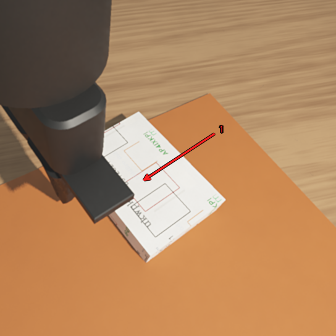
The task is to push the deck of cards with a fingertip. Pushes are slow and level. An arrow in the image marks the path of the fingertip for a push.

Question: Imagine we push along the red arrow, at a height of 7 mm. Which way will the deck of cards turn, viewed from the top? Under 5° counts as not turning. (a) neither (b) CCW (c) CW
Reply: a

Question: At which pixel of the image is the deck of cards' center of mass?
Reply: [141, 181]

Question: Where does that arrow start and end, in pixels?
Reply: From [213, 134] to [144, 179]
